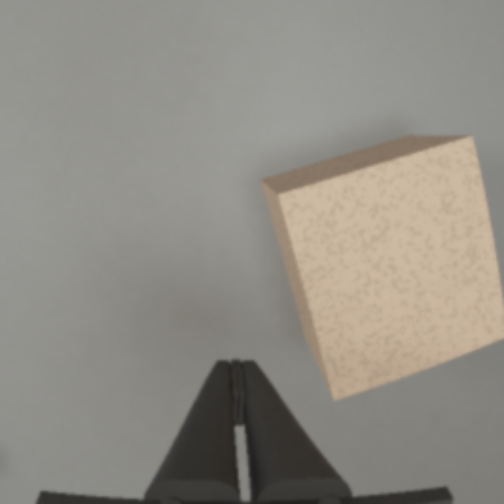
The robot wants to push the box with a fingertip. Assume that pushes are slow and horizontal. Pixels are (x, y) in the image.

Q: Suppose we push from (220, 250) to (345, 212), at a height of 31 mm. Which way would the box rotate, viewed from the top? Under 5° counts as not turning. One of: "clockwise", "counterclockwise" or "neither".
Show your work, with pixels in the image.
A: In the image, it goes mostly right.
The center of mass is at (379, 253).
The push's line passes above the center of mass.
Pushing right, above the center of mass, turns it clockwise.
Answer: clockwise
